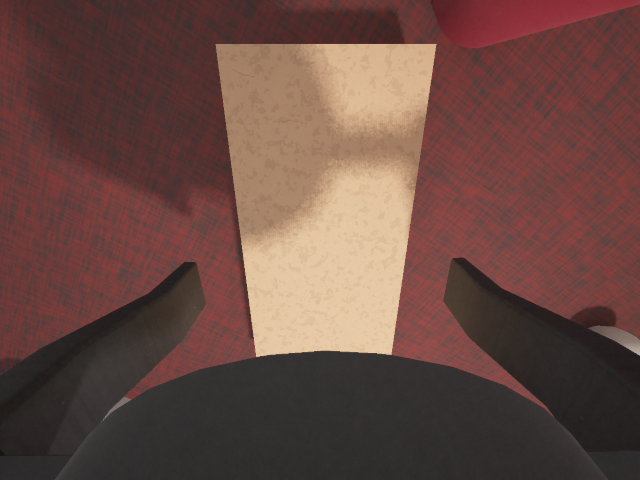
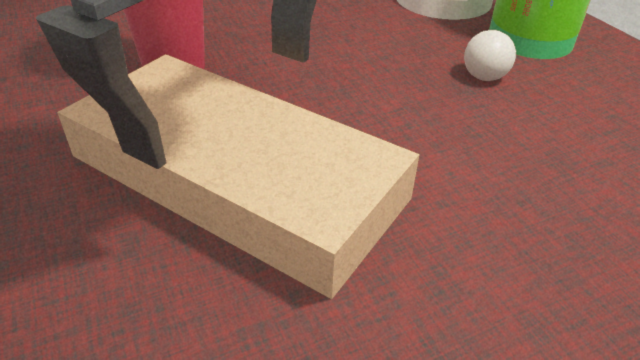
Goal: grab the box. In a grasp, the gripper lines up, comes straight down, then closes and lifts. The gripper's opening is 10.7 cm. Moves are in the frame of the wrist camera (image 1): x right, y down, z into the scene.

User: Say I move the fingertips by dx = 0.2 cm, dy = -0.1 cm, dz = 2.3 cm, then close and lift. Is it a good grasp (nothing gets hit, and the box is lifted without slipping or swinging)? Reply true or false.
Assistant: false

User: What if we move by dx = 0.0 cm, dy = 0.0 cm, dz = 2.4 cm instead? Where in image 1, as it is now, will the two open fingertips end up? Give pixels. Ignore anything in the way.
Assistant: [222, 276] and [424, 273]

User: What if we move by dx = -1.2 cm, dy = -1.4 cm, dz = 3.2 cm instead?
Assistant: [205, 249] and [397, 246]
